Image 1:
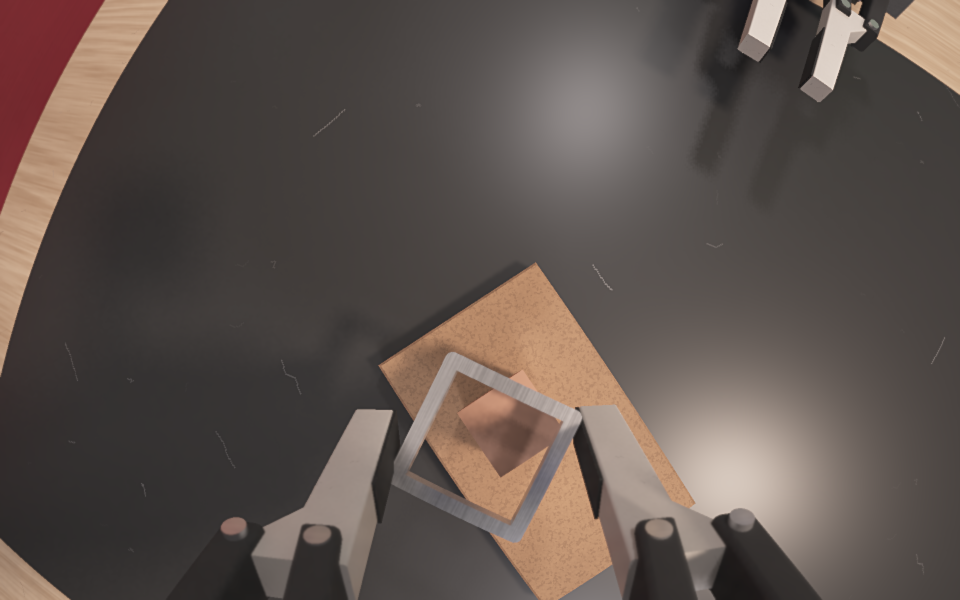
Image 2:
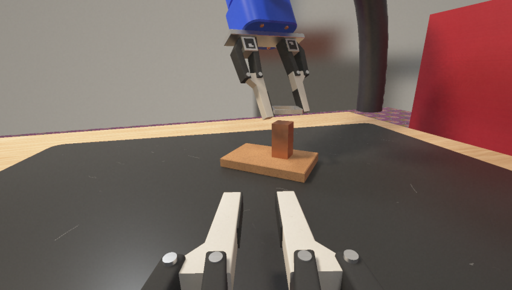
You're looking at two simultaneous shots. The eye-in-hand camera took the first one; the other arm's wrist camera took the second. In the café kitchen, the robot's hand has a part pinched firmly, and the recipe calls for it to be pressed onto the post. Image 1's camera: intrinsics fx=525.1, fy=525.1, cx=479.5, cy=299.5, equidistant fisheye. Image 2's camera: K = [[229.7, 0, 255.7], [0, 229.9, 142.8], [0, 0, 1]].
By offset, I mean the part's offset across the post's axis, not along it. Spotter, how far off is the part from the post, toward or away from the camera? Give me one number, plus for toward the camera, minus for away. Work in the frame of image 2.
-7.8 mm
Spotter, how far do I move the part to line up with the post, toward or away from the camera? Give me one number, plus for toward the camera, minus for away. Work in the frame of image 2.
+7.8 mm
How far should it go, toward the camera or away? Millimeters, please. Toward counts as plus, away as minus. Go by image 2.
+7.8 mm
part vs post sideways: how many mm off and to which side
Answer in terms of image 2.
2.7 mm, right
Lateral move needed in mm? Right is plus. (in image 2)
-2.7 mm
